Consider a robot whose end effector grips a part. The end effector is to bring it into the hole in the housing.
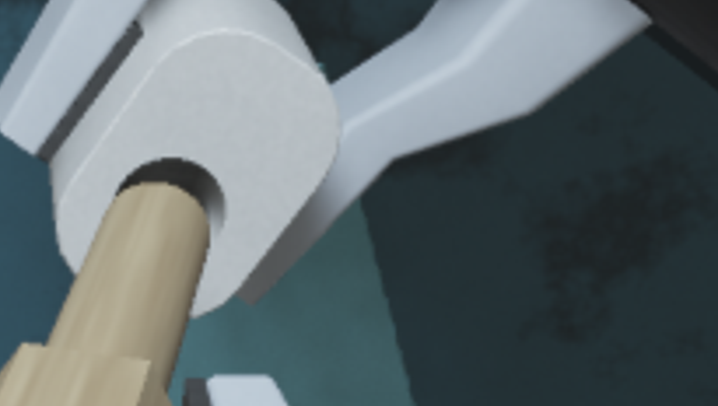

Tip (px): [155, 235]
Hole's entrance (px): [168, 212]
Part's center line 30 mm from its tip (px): [100, 387]
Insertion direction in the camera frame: [0.03, -0.45, 0.89]
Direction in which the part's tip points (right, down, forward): [0.23, -0.44, 0.87]
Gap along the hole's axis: 15.0 mm
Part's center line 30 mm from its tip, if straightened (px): [189, 388]
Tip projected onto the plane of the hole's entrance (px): [141, 176]

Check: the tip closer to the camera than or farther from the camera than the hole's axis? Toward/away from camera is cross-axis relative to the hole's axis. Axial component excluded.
Closer

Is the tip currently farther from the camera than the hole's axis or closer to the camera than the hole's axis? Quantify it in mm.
Closer, 3.9 mm

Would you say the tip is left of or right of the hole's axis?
Left

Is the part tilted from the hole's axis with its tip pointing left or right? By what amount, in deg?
Right, 11°

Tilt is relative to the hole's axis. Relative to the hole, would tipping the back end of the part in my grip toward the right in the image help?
Yes
